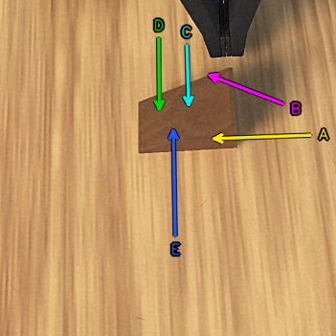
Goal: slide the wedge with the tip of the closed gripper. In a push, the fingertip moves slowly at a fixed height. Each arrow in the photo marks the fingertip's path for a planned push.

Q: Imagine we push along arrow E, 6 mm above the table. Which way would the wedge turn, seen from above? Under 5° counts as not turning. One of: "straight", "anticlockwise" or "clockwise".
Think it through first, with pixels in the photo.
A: The push goes from (175, 235) to (173, 130).
In the photo, it goes mostly up.
The center of mass is at (198, 116). Projected to the push's height, it's at (200, 121).
The push's line passes left of the center of mass.
Pushing up, left of the center of mass, turns it clockwise.
Answer: clockwise
